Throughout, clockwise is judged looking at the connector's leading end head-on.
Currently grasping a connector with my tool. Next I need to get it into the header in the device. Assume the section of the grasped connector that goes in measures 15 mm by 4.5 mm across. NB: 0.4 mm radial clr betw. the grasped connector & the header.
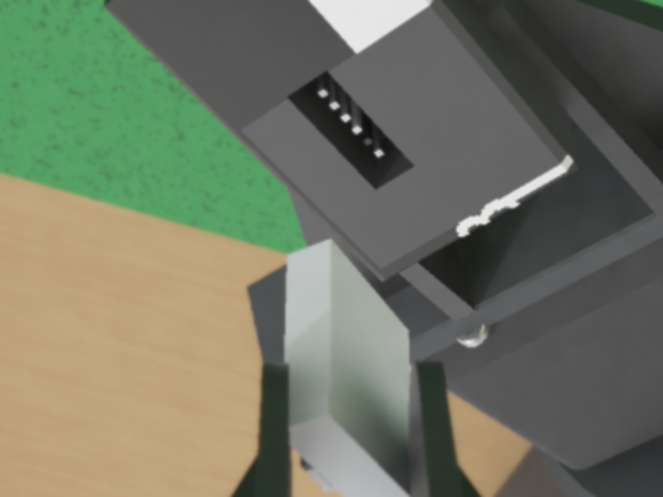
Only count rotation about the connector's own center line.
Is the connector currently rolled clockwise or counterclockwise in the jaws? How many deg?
30 deg clockwise

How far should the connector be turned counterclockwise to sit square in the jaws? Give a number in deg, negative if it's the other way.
30
